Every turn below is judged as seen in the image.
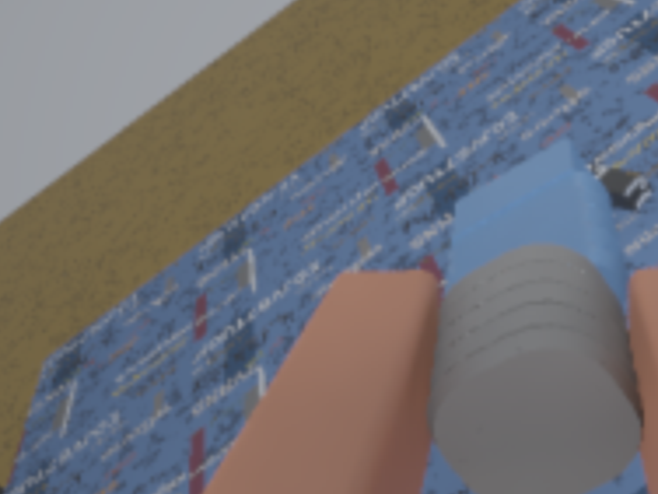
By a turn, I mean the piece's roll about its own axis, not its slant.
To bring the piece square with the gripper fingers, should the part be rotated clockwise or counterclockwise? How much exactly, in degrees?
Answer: 31 degrees clockwise
